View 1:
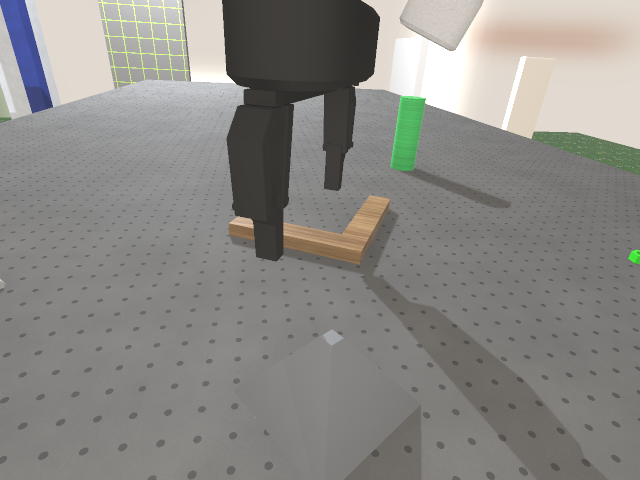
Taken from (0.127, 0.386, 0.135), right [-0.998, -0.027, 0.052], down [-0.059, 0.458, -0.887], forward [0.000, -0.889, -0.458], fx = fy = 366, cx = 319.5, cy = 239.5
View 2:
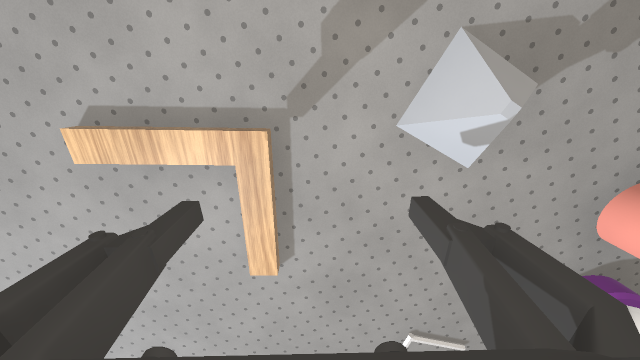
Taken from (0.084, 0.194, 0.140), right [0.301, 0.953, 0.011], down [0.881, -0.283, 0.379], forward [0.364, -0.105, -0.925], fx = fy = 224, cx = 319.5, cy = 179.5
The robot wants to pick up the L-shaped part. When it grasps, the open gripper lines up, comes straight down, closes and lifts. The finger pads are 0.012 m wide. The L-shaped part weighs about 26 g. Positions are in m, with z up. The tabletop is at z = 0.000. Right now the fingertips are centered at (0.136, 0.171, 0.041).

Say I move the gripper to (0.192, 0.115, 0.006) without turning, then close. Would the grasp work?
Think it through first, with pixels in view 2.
Open fingertips: (193, 268) and (329, 266)
Their height above the table: 0.006 m
Way in: clear.
The fingers overlap it by 0.004 m from their tips.
Width at the pads: 0.020 m
Once gripped, the pads press on it head-on.
Weight: about 26 g
Center of mass: (214, 181), 0.076 m horizontally from the middle of where it's gripped
The pads can hold that.
Answer: Yes.

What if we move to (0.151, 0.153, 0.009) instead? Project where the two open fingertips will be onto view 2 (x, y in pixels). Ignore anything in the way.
(211, 212) and (367, 209)

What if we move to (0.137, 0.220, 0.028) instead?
(296, 174) and (491, 170)
